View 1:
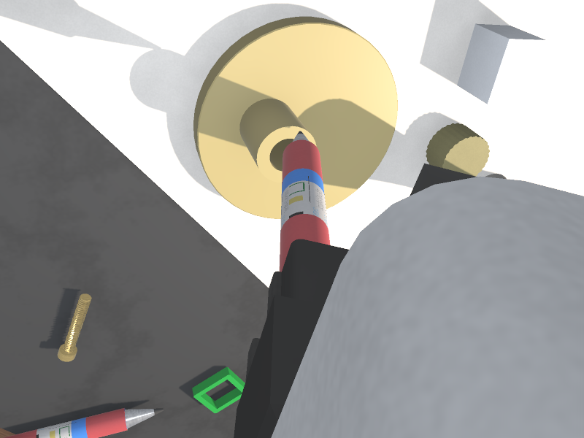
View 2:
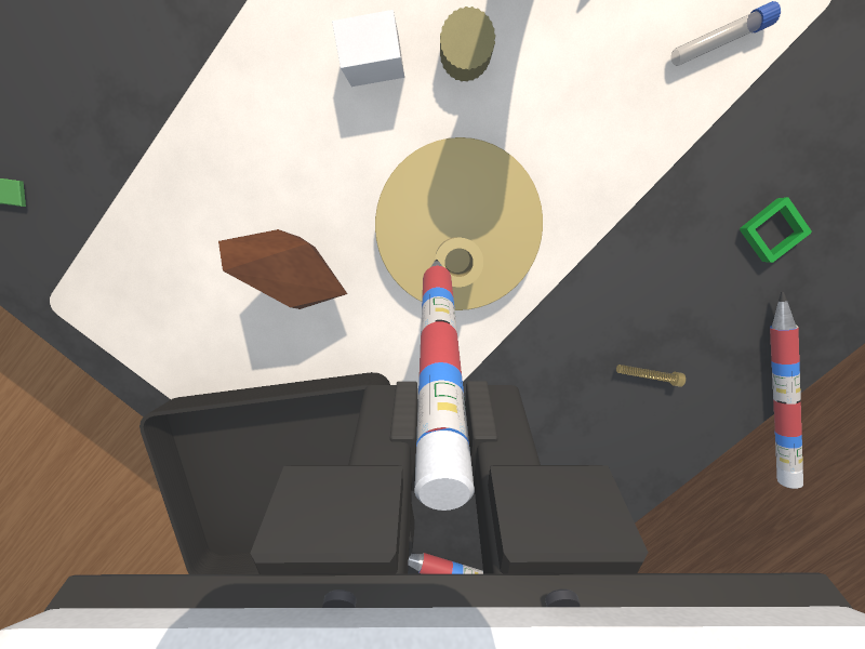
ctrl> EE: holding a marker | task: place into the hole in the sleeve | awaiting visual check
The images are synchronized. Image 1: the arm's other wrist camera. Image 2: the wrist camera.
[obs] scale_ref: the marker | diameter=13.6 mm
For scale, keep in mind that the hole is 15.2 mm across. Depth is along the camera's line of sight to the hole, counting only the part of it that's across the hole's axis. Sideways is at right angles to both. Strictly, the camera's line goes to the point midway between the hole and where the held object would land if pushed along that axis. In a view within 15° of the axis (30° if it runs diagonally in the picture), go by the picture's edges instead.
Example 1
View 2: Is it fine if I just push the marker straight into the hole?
Not yet. Tilt the marker's rear end 18° toward the top of the picture, pivoting on its leading end. Shift the marker 0.012 m to the right and 0.001 m toward the bottom of the picture. Then push it straight in.
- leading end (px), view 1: [300, 132]
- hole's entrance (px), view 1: [287, 155]
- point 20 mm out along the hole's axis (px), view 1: [303, 178]
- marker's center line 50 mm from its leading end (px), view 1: [302, 193]
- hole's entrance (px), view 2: [459, 262]
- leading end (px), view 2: [436, 260]
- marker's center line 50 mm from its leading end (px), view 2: [438, 306]
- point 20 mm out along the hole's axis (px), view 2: [461, 265]
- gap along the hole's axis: 0.003 m
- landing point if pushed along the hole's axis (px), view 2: [436, 260]
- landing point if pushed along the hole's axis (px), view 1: [297, 129]
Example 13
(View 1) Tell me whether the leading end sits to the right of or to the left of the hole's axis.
right
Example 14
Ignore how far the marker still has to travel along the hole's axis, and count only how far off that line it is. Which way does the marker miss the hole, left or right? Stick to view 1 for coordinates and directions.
right
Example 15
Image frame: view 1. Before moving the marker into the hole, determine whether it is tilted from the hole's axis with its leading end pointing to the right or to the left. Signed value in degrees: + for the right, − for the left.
13
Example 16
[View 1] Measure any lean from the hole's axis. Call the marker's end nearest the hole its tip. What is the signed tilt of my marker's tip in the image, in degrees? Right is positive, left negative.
13°
